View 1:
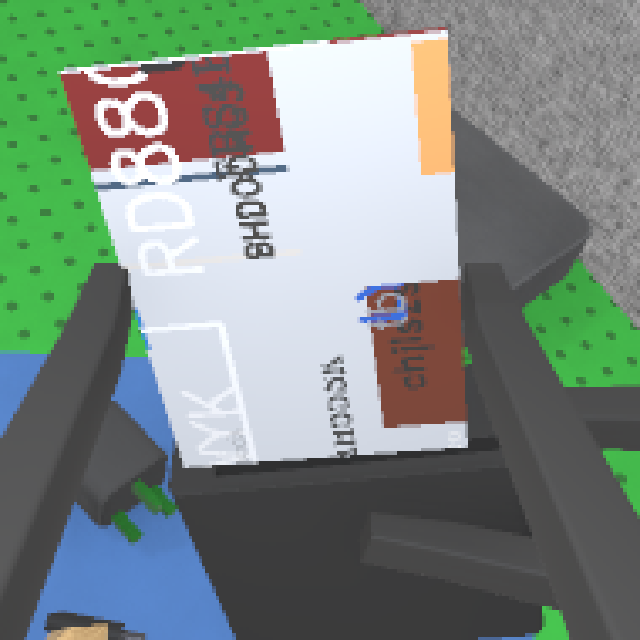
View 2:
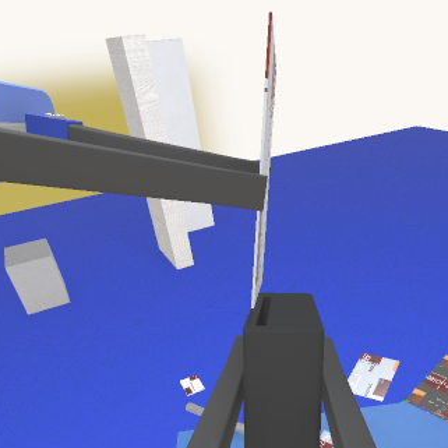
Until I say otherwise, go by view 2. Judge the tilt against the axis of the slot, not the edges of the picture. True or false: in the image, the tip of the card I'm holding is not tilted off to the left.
False

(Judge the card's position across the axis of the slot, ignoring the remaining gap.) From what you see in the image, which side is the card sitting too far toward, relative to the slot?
The left

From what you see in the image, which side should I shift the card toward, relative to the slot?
The right

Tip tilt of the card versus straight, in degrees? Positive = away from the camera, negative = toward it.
+2°

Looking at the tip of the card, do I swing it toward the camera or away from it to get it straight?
Toward

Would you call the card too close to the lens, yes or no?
No
